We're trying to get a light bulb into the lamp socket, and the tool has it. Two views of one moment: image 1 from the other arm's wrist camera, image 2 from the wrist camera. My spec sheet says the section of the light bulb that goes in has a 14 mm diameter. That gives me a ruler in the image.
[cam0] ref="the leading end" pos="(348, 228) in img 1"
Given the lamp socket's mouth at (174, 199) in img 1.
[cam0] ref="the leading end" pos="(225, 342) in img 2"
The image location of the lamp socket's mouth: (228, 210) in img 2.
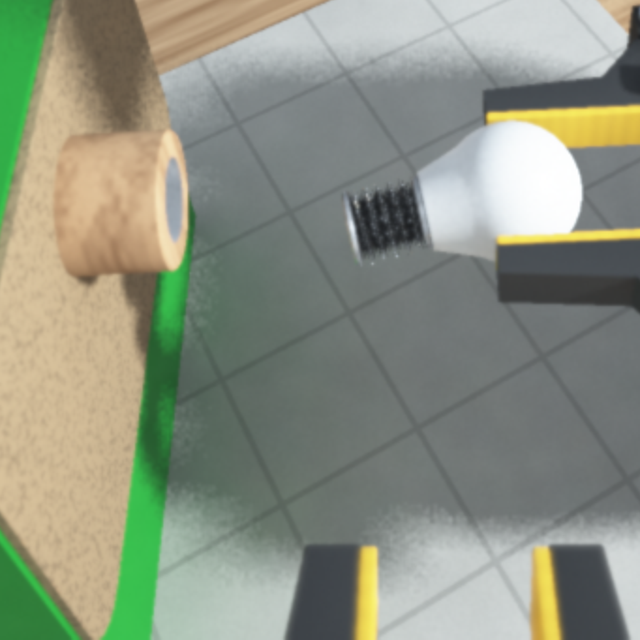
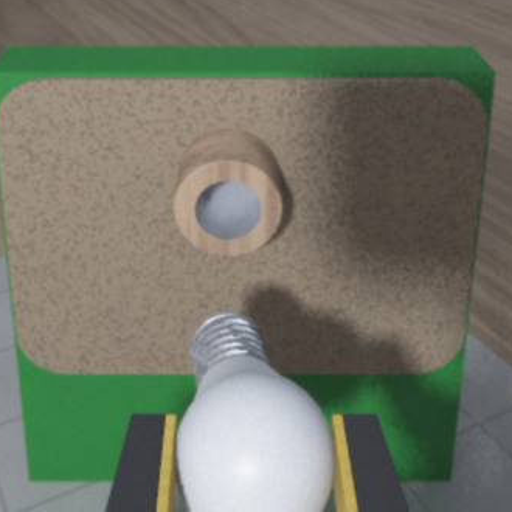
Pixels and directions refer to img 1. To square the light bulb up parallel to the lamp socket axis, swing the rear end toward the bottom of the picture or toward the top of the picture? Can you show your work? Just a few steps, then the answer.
Leading end at (348, 228)
30 mm back along its center line: (511, 191)
If it were straight, that would be at (516, 218)
The difference has a component of 27.6 px toward the top of the picture
At about 5.68 px/mm, that's 27.6 / 5.68 = 4.9 mm
Its rear end leans asin(4.9 / 30) = 9° that way, so its leading end points toward the bottom of the picture
So: Down
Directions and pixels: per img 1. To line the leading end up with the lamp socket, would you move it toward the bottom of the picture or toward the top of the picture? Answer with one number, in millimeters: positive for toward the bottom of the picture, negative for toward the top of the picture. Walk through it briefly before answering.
Leading end at (348, 228), lamp socket at (174, 199)
Gap along the axis ≈ 29.2 mm
Pushed straight in, it lands at (186, 237)
Its miss has a component of 39.3 px toward the bottom of the picture
Scale that way ≈ 5.78 px/mm
Offset = 39.3 / 5.78 = 6.8 mm
So: -6.8
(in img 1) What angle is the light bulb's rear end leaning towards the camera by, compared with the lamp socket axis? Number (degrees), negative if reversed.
-2
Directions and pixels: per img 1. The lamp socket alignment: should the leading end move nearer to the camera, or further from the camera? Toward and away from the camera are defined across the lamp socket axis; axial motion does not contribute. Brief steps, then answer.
Img 1: leading end at (348, 228), lamp socket at (174, 199)
Img 2: leading end at (225, 342), lamp socket at (228, 210)
Let g be the gap along the axis, d the offset away from img 1's camera, and s the offset downward in img 1
s ≈ 6.8 mm
In img 1 it looks 30.5 mm out along the axis: 0.98 g + 0.21 d = 30.5
In img 2 it looks 24.8 mm out along the axis: 0.5 g + 0.71 d + 0.49 s = 24.8
Solving: g = 29.0 mm, d = 9.8 mm
So: Nearer
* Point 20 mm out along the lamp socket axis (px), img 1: (289, 192)
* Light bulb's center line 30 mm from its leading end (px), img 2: (254, 458)
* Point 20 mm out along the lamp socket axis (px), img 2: (227, 262)
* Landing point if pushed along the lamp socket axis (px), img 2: (226, 256)
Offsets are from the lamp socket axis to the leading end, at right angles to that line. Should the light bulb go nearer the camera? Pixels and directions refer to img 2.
Yes
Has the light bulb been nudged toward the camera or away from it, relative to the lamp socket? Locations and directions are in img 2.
Away from it
